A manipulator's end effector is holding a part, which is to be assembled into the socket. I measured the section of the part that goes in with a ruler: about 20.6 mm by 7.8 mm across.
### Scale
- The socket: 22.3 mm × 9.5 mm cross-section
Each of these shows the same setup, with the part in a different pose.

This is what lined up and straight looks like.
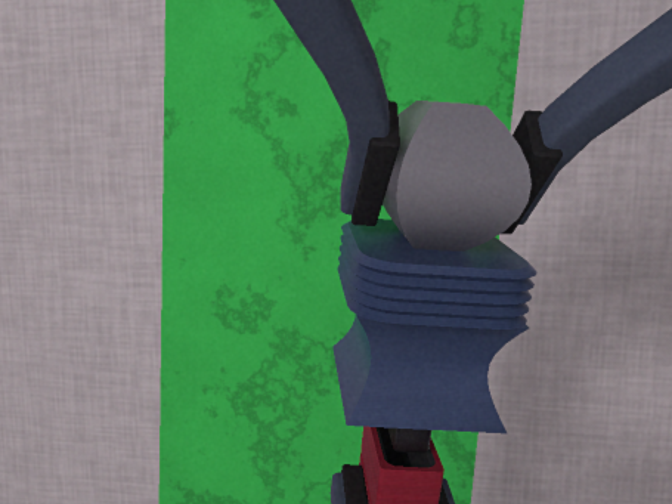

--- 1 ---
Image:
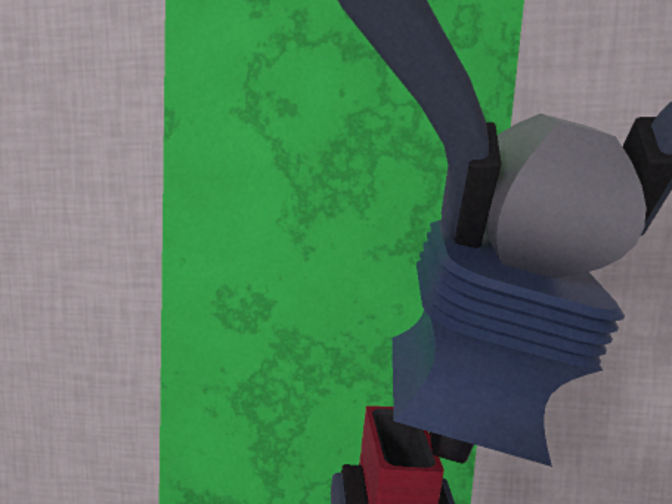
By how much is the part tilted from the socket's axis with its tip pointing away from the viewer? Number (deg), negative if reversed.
2
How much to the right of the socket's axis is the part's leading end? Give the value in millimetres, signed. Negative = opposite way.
10
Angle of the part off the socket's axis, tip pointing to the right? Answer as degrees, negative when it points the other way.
-11
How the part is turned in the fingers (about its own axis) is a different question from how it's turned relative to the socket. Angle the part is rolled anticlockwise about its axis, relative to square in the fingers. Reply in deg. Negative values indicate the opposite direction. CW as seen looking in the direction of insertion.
-1
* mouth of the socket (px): (401,435)
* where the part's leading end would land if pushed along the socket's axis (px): (443,438)
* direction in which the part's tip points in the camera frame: [-0.24, 0.89, 0.40]
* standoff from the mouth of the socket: 1 mm

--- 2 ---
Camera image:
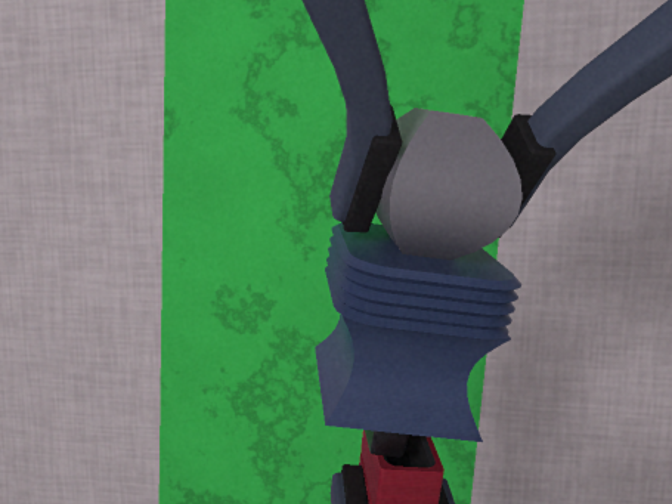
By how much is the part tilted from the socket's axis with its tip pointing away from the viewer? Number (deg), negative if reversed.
-1
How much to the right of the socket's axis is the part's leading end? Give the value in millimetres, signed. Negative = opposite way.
-5
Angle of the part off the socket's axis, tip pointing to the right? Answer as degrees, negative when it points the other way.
-4
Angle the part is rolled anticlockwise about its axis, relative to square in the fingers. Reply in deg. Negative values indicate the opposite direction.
-8
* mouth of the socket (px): (401,435)
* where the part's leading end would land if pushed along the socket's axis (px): (379,433)
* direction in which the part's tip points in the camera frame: [-0.13, 0.94, 0.32]
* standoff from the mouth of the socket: 0 mm
